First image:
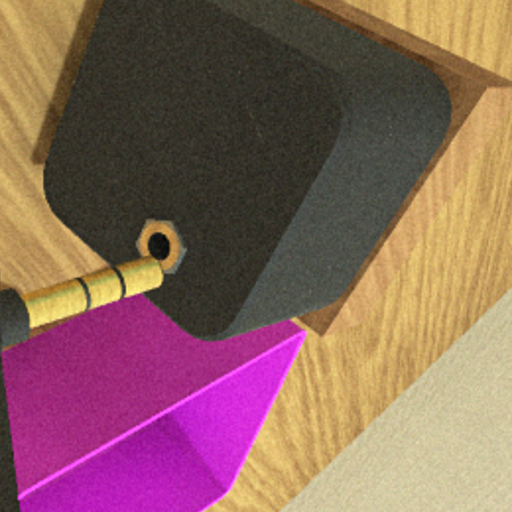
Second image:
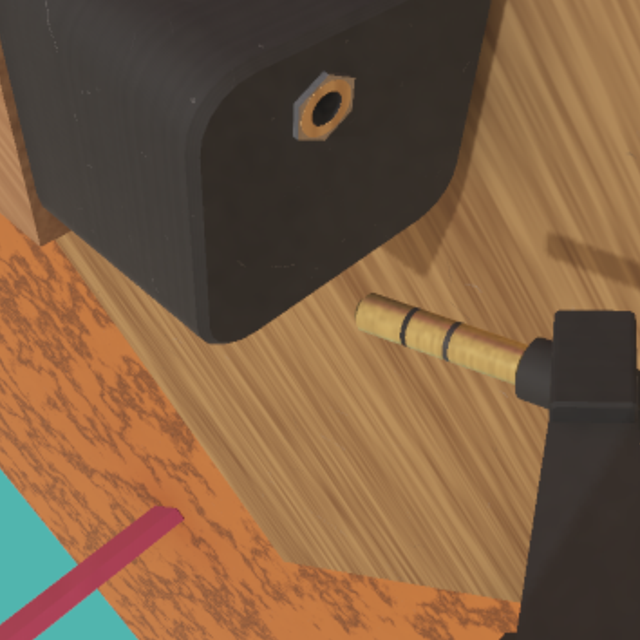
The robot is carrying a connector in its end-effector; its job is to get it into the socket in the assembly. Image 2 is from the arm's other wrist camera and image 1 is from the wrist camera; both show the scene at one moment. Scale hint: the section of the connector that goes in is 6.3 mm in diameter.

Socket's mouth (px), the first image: (159, 246)
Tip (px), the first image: (156, 269)
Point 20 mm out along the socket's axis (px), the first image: (100, 257)
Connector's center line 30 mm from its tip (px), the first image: (17, 314)
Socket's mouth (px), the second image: (326, 108)
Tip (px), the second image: (363, 310)
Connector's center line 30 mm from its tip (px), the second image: (530, 368)
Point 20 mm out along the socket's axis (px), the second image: (416, 175)
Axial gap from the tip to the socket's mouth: 28.0 mm
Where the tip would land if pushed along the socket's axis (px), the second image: (237, 210)
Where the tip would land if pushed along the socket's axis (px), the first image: (242, 251)
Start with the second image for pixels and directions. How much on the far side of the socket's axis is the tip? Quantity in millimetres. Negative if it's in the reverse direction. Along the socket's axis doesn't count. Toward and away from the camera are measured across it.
-1.6
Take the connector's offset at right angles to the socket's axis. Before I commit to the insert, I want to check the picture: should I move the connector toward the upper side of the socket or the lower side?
Move it toward the upper side in the picture.
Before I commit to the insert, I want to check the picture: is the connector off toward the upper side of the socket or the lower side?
It's off toward the lower side in the picture.
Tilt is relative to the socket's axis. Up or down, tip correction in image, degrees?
Up 18°
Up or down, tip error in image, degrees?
Down 18°
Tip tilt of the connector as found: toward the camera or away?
As found, the tip is tilted 8° away from the camera.
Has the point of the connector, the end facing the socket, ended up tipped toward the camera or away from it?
Away from it
